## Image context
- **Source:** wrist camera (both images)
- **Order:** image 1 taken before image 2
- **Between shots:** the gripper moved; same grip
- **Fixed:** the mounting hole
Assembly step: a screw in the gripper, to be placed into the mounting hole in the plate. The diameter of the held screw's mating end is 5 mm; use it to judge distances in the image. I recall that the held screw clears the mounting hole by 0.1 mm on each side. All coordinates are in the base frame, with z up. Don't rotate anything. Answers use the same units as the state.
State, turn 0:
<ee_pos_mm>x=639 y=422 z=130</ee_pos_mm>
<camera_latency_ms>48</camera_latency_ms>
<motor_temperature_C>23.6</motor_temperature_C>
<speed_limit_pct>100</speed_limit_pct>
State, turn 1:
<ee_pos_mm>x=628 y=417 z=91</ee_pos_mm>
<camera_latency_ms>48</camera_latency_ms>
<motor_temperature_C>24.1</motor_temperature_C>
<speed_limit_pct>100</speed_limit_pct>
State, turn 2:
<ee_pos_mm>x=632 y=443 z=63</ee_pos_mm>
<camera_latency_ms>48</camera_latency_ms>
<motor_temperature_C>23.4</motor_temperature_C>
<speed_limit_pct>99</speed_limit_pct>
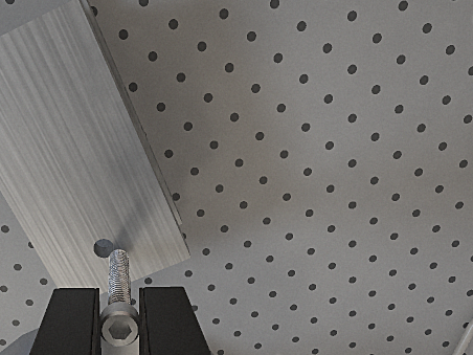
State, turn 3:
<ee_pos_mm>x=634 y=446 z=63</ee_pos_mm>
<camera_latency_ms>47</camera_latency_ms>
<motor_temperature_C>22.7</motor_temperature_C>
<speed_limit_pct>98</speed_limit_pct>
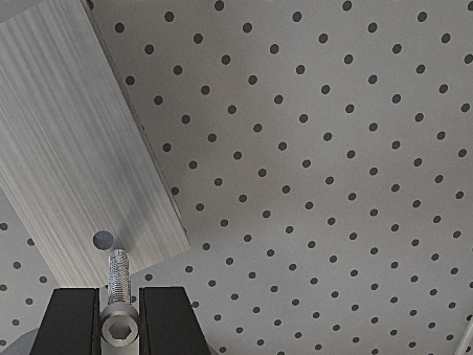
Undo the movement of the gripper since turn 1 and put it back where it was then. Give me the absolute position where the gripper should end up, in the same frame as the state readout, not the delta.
x=628 y=417 z=91
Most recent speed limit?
98%
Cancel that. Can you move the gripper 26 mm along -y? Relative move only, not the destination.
x=0 y=-26 z=0
